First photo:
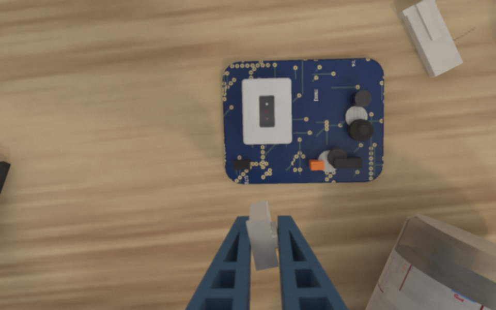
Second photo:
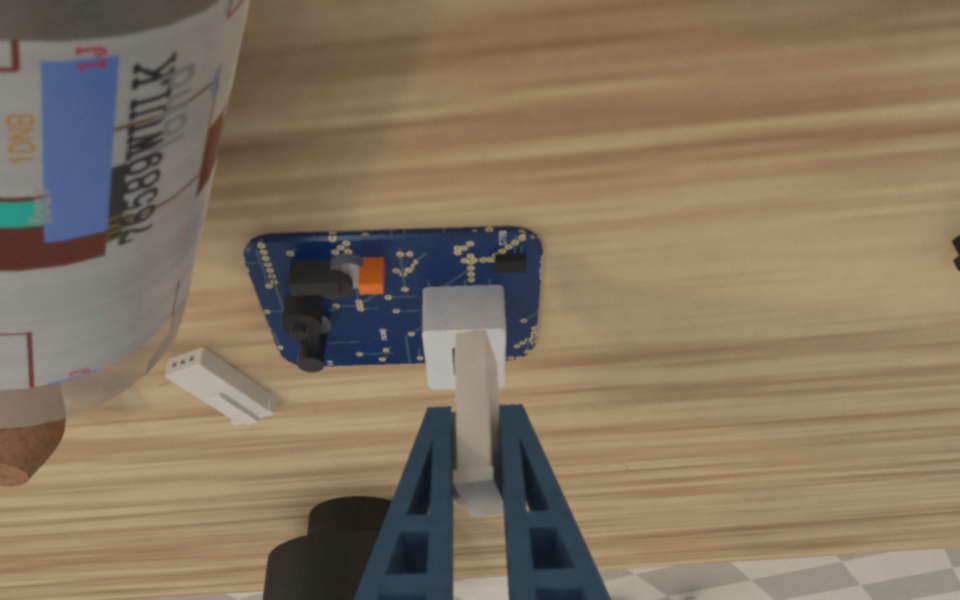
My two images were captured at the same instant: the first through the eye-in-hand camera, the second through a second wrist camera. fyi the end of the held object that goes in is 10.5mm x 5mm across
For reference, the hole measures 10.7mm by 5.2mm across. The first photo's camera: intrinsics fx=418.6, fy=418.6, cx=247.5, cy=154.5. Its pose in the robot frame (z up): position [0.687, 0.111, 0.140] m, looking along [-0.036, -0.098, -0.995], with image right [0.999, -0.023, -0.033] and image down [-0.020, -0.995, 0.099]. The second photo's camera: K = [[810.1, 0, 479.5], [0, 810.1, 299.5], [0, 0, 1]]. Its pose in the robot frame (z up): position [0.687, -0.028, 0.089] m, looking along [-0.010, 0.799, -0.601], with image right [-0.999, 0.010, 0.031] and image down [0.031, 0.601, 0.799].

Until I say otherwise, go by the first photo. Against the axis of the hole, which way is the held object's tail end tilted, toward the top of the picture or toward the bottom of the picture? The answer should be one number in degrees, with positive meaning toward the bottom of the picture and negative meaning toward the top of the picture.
0

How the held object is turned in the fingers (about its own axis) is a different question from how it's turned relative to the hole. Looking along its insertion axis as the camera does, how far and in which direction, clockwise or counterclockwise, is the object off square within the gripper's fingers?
It's 10° counterclockwise off square in the fingers.

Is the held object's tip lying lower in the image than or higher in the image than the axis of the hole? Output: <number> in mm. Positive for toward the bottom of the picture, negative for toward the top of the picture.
32

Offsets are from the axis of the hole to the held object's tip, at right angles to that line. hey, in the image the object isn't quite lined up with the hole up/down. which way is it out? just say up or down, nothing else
down

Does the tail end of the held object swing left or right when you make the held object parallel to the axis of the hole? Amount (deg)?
0°

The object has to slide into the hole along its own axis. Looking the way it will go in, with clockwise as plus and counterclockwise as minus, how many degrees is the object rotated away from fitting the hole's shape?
-10°

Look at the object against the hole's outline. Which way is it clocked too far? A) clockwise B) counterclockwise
B
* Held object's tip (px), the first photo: [262, 218]
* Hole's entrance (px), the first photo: [267, 111]
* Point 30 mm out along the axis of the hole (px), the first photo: [268, 110]
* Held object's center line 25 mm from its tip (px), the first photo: [262, 244]
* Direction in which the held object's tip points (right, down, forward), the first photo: [0.03, -0.10, 0.99]
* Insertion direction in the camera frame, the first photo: [0.03, -0.10, 0.99]
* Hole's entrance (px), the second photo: [465, 361]
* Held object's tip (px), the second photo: [476, 348]
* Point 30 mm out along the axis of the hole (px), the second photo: [468, 501]
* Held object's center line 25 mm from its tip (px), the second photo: [481, 496]
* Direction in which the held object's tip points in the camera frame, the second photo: [-0.03, -0.80, 0.60]
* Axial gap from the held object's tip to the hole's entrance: 18 mm
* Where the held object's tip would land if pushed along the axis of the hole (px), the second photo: [473, 261]
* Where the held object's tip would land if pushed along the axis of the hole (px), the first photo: [262, 205]

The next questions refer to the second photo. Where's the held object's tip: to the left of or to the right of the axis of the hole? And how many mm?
Right, 2 mm
